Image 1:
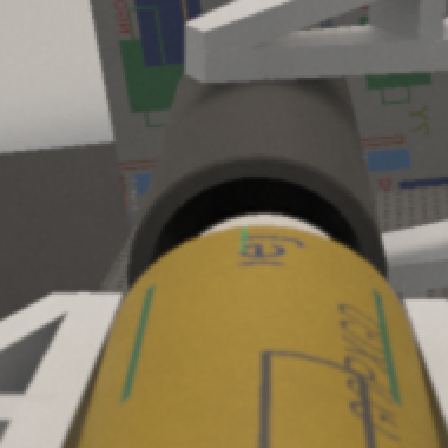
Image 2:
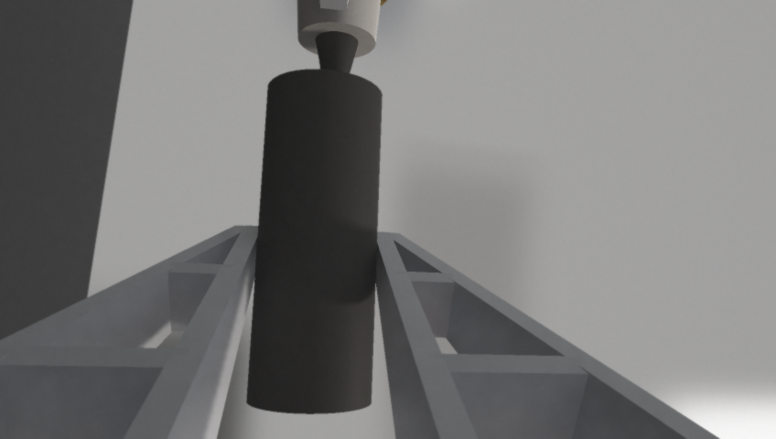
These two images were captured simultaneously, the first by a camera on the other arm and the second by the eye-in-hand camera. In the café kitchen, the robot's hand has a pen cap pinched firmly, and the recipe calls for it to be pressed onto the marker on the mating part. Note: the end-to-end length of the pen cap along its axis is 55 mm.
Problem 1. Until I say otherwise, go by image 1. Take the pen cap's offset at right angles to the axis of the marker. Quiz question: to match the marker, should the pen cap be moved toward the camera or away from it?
Toward it
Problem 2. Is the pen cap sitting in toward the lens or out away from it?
out
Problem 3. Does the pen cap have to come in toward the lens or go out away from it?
in
